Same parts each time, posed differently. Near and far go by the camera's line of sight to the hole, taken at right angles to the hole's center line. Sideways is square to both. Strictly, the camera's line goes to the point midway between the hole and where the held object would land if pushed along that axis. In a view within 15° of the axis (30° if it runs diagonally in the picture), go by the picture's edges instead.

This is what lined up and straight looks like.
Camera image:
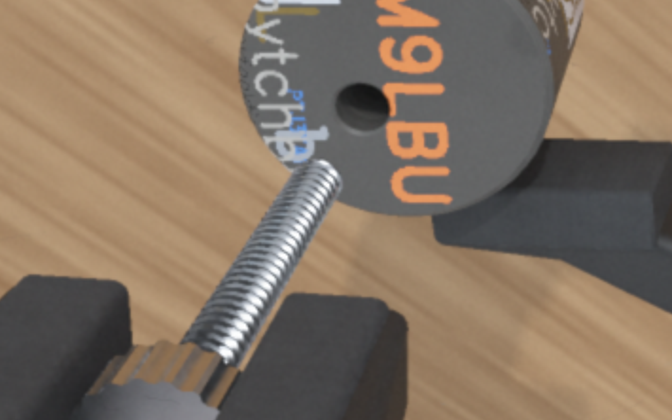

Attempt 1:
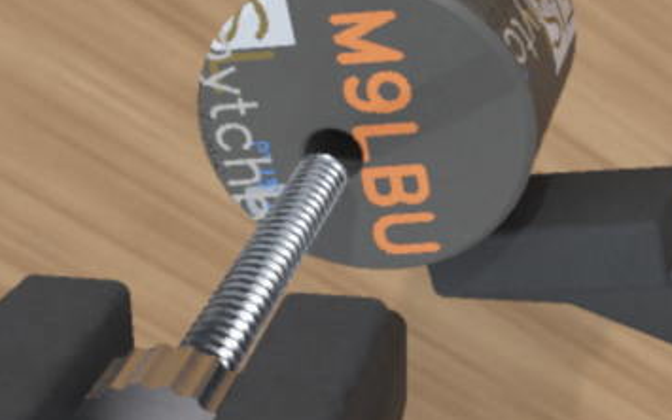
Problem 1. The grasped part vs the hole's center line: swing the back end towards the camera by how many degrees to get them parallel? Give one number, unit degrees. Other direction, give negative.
2
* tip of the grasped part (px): (323,173)
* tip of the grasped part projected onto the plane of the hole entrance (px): (335,156)

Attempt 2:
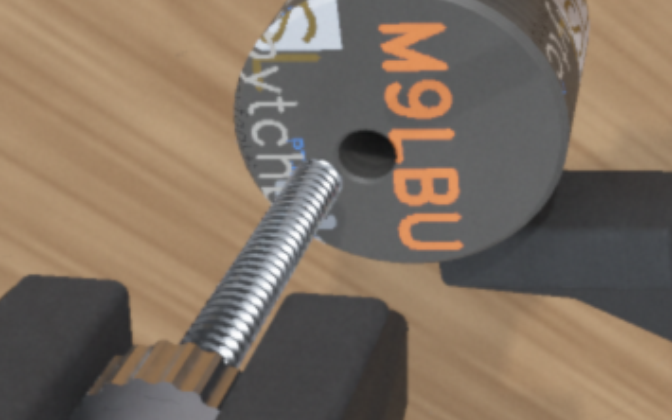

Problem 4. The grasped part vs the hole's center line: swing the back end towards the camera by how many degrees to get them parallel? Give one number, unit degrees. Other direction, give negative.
-1
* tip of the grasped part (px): (318,179)
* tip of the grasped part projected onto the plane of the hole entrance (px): (335,146)

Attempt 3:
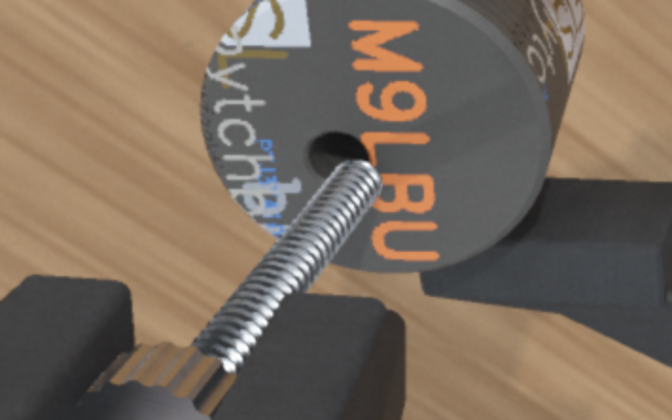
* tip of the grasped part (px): (359,179)
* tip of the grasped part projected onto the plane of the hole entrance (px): (360,177)
